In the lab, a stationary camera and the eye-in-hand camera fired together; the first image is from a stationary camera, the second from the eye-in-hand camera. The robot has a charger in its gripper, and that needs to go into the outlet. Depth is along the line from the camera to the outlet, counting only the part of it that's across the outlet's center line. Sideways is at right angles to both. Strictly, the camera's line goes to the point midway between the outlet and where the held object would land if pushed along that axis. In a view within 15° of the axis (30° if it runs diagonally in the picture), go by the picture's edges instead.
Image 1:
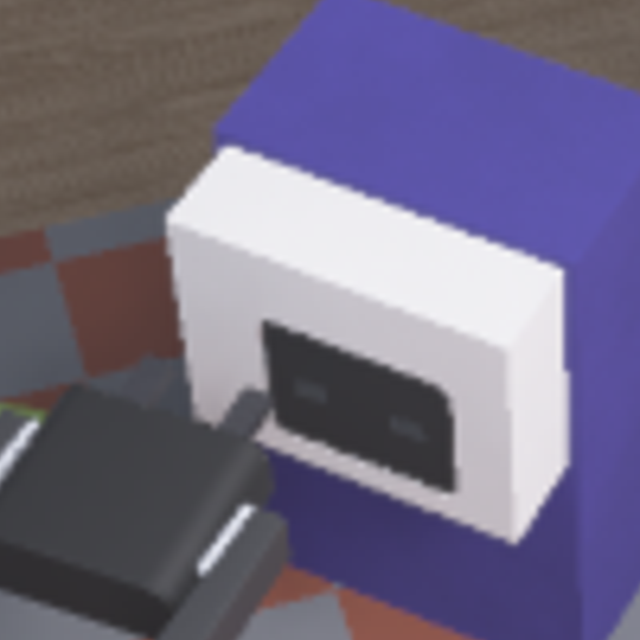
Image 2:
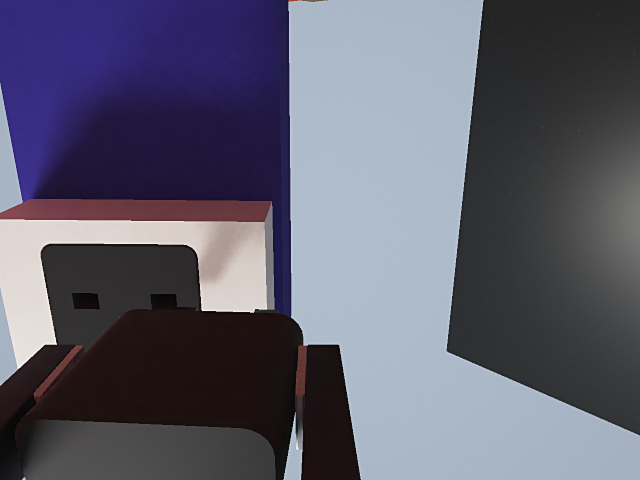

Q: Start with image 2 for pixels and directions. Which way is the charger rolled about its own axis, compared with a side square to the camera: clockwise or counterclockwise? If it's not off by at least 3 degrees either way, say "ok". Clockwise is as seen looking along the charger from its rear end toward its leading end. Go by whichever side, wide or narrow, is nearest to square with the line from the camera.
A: Counterclockwise
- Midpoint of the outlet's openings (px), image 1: [358, 409]
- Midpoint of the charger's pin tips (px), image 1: [210, 379]
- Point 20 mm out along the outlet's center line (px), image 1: [307, 480]
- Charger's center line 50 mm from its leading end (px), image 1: [85, 566]
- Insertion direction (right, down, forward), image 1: [0.39, -0.66, 0.64]
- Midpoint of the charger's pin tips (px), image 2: [227, 314]
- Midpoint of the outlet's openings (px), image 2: [124, 301]
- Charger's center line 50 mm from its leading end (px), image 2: [158, 443]
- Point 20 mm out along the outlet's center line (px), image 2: [94, 337]
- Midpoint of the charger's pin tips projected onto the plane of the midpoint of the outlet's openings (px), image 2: [231, 303]
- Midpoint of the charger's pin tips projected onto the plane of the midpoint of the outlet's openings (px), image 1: [227, 357]
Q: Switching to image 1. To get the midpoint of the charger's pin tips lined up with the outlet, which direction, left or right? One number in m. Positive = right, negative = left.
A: 0.0270
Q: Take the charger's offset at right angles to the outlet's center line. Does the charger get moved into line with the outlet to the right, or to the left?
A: right
